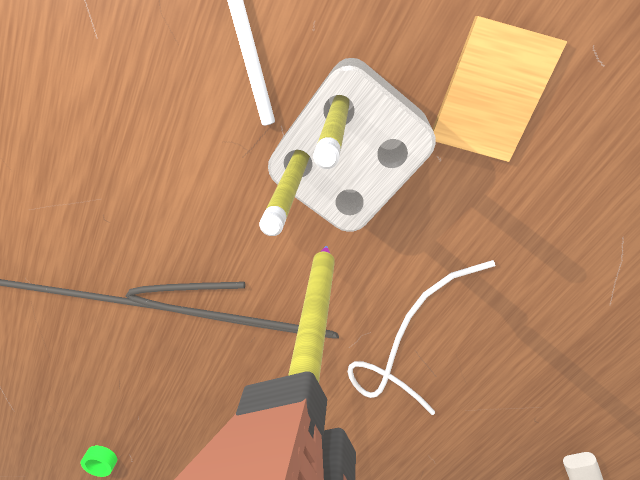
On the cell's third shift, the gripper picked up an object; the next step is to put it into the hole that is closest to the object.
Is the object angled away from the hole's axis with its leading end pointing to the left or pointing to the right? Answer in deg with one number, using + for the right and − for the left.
0
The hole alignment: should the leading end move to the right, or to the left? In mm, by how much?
Right, 7.2 mm
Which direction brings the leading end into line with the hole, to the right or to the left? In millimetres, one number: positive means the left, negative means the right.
-7.2
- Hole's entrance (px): (349, 202)
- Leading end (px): (326, 246)
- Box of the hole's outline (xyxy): [335, 189, 363, 215]
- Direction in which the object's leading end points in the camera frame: [0.11, -0.47, 0.88]
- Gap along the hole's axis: 43.8 mm
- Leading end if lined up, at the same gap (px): (345, 248)
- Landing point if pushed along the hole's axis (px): (334, 201)
